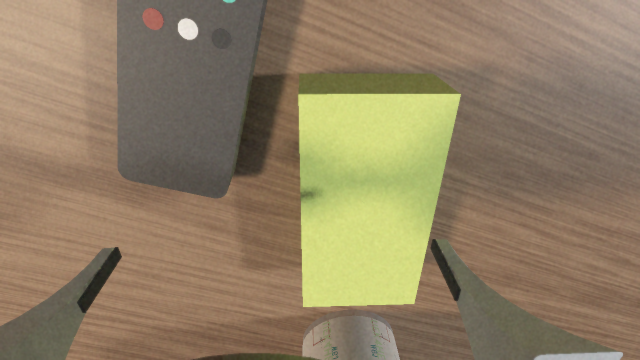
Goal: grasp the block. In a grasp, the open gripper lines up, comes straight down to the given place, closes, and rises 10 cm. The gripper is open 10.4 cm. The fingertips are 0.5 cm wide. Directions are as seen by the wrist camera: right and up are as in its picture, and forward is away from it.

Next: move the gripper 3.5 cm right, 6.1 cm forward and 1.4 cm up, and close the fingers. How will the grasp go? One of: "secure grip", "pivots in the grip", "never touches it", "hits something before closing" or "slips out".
secure grip
